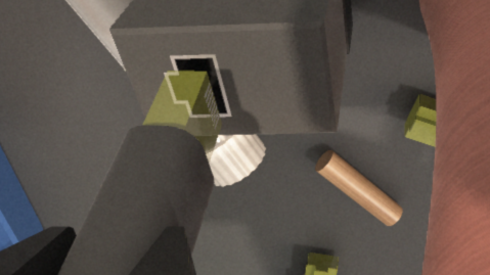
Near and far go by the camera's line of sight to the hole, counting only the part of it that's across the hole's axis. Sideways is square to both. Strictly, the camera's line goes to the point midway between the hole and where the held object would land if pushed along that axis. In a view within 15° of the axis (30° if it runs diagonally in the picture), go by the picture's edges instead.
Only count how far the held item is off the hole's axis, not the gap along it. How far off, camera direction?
4.2 mm too close to the camera.
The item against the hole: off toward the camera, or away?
toward the camera
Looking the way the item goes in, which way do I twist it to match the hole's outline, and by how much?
Counterclockwise, 2.7°
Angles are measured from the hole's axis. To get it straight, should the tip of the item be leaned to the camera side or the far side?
Lean it 7.4° to the far side.
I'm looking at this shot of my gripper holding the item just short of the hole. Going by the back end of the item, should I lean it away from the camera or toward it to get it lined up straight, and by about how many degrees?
Toward the camera, 7.4°
